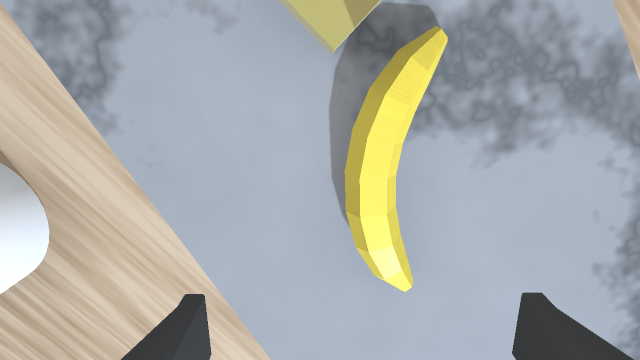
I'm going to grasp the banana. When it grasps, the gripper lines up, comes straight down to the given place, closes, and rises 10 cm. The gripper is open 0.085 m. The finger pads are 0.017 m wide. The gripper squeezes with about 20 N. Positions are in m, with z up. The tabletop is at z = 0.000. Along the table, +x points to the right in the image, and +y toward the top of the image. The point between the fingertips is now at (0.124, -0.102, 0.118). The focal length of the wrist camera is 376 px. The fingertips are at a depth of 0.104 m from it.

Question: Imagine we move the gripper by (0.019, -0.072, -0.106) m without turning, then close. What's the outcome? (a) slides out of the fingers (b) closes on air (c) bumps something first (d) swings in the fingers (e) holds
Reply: b

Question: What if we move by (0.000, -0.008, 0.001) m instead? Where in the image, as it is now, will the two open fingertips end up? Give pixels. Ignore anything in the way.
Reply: (210, 352) and (512, 351)

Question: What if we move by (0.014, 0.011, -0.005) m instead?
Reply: (261, 280) and (563, 278)
